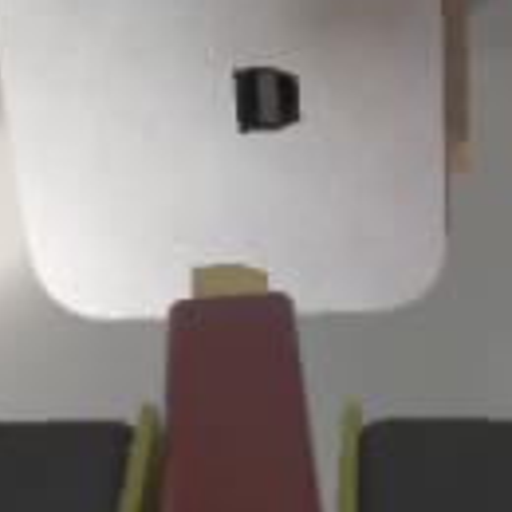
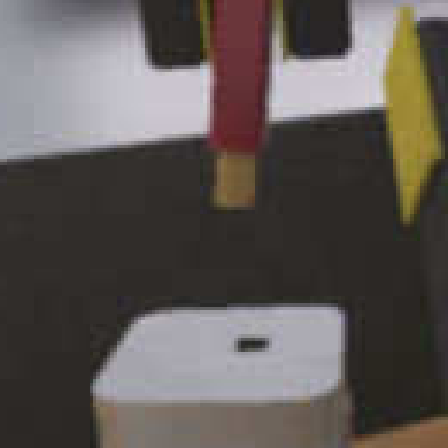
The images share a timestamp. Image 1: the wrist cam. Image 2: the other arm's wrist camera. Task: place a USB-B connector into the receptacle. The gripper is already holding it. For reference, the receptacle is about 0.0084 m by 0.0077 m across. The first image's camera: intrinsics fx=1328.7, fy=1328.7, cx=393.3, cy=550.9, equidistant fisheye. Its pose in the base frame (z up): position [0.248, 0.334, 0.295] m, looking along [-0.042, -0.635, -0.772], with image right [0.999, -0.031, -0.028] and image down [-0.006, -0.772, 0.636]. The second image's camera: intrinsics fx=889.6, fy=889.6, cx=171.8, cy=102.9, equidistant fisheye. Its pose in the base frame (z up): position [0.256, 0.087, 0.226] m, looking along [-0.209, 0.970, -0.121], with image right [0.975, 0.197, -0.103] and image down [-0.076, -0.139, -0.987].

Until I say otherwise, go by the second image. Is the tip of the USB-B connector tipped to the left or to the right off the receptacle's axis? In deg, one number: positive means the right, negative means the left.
-9
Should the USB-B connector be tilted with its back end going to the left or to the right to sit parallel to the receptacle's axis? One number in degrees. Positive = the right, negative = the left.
-9
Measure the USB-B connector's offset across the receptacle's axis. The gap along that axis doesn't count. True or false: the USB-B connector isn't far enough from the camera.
True
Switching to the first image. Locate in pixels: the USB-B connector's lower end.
(231, 298)
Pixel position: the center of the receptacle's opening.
(267, 99)
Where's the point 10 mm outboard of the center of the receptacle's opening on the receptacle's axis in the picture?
(257, 129)
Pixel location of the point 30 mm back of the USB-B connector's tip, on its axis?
(241, 473)
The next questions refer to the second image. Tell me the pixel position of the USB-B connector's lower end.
(234, 202)
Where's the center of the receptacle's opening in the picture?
(252, 344)
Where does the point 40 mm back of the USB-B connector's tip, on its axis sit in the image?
(246, 16)
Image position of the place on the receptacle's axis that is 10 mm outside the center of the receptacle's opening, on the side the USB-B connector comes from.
(249, 305)
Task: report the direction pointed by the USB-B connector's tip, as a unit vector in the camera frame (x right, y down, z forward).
[-0.05, 0.99, 0.15]
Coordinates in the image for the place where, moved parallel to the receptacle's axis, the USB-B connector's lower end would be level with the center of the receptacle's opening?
(248, 357)
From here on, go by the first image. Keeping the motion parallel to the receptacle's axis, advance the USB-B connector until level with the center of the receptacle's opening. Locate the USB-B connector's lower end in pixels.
(271, 156)
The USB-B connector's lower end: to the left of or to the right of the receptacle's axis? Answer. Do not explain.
right
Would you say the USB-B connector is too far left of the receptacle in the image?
No
